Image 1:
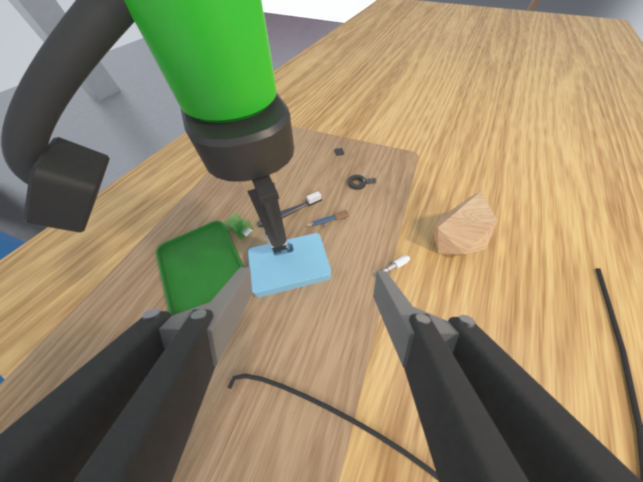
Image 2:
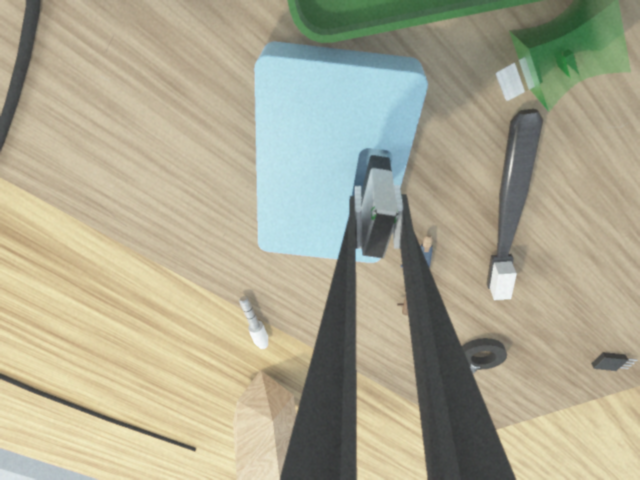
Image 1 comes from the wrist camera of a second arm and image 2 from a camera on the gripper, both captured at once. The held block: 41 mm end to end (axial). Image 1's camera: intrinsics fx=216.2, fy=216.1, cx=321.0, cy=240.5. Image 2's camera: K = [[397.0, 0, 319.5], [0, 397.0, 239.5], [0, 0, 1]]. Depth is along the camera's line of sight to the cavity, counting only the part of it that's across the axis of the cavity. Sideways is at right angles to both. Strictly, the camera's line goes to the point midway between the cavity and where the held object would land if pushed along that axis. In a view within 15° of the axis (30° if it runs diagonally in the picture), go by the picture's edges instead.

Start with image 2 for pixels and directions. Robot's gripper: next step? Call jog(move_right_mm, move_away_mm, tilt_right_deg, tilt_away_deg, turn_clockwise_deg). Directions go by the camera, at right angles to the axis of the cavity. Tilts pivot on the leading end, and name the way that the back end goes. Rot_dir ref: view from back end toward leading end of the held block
jog(-1.3, 1.5, 0, 3, -3)
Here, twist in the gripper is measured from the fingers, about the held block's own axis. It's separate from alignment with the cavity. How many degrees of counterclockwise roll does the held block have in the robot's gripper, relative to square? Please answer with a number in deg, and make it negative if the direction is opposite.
-12
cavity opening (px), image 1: (283, 249)
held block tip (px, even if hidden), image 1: (281, 247)
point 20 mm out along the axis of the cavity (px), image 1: (280, 241)
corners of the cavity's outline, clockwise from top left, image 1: (272, 247), (292, 242), (294, 251), (273, 256)
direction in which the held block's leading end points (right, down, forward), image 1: [0.06, 0.51, 0.86]
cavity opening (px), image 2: (371, 176)
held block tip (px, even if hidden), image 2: (374, 177)
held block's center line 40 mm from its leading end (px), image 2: (379, 235)
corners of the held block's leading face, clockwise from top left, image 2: (371, 155), (387, 158), (377, 197), (362, 195)
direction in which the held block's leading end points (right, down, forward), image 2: [0.07, -0.63, 0.77]
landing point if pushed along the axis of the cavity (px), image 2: (374, 173)
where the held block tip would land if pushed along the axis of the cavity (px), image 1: (281, 249)
